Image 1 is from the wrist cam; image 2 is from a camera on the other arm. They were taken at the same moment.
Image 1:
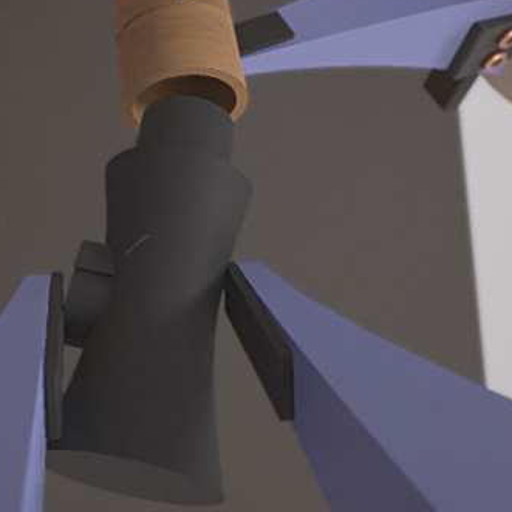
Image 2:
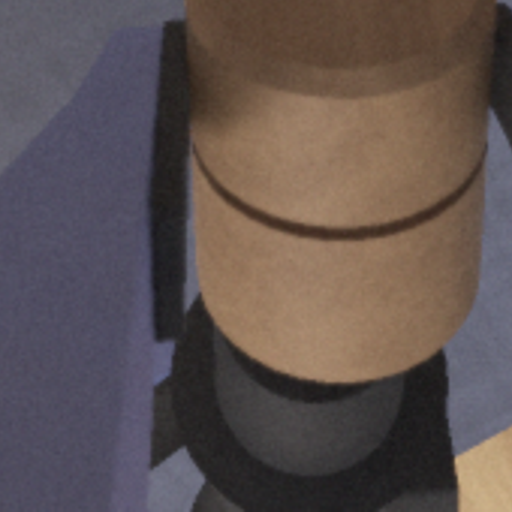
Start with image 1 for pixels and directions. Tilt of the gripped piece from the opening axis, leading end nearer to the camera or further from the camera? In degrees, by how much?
further, 3 degrees
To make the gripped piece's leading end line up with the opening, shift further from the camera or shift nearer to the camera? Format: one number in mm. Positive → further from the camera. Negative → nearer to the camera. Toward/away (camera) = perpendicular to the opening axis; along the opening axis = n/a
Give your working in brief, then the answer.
Image 1: leading end at [189, 123], opening at [184, 106]
Image 2: leading end at [314, 302], opening at [338, 256]
Let g be the gap along the axis, d the offset away from image 1's camera, and s the offset to the right in image 1
s ≈ 0.3 mm
In image 1 it looks 2.6 mm out along the axis: 0.83 g + 0.56 d = 2.6
In image 2 it looks -1.7 mm across the axis (right is positive): 1.0 d - 0.06 s = -1.7
Solving: g = 4.3 mm, d = -1.7 mm
Answer: 1.7
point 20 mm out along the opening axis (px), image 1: [202, 225]
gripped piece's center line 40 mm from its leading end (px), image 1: [140, 407]
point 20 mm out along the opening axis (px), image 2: [337, 453]
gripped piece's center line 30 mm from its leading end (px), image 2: [302, 475]
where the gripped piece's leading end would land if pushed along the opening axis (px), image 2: [314, 257]
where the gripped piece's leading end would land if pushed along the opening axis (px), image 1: [185, 99]
